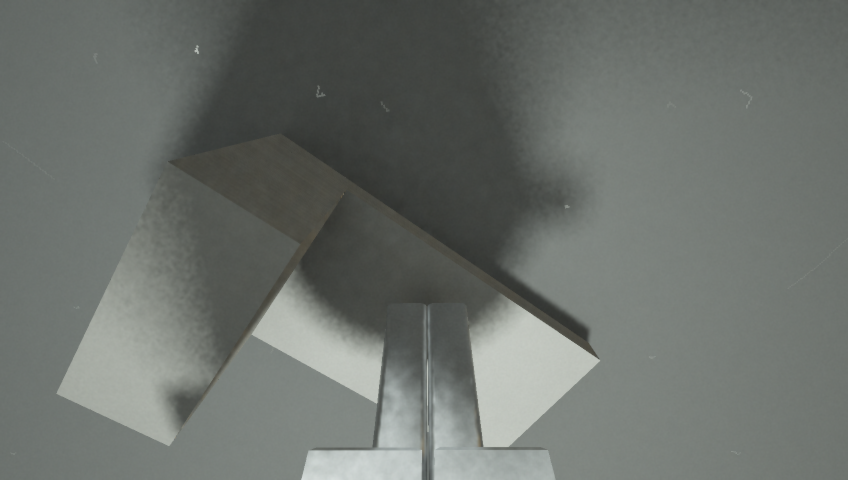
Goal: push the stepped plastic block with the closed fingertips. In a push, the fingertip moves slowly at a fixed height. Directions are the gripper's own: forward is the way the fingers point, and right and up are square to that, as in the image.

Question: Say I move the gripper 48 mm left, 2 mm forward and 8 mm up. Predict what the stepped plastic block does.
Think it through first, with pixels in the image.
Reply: The push goes from (427, 318) to (247, 291).
In the image, it goes mostly left.
The center of mass is at (330, 303).
The push's line passes through the center of mass.
Pushing left, through the center of mass, slides it with almost no turn.
Answer: It slides along with almost no turn.

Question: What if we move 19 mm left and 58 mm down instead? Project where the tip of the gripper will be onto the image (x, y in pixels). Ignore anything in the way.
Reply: (375, 429)

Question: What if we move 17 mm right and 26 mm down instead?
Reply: (482, 376)

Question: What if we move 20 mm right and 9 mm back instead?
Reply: (504, 343)
